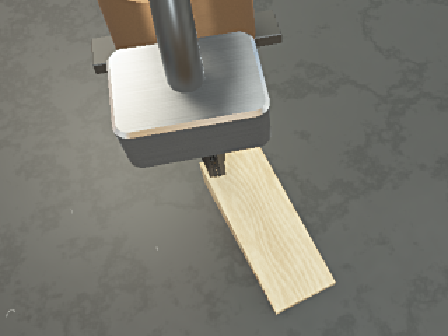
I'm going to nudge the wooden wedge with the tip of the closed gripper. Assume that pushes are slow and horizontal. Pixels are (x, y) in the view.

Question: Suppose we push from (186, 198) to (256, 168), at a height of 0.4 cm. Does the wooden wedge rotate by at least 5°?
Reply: Yes.
